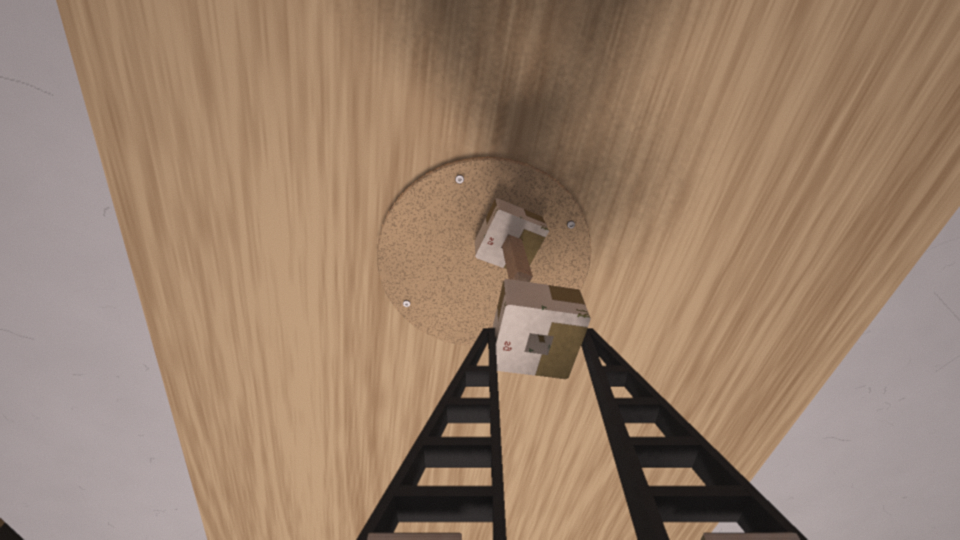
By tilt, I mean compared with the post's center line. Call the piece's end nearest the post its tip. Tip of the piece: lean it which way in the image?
Left
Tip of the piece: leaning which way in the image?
Right
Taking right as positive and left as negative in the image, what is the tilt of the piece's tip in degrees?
3°
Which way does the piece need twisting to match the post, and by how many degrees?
Clockwise, 14°
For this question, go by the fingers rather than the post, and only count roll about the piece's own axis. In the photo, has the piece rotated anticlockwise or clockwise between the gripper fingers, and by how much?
It has rotated 10° clockwise between the fingers.
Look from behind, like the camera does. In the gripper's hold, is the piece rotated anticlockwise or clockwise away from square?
It's rotated clockwise by 10 degrees.
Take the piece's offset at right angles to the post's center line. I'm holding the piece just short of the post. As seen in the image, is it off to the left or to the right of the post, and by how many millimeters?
To the right, 1.1 mm
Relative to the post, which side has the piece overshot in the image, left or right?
Right
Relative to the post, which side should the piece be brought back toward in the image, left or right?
Left
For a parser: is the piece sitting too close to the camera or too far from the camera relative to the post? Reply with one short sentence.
It is too close to the camera.
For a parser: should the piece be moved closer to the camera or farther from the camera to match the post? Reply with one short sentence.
It should be moved farther from the camera.
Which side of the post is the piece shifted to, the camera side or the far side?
The camera side, 1.4 mm.
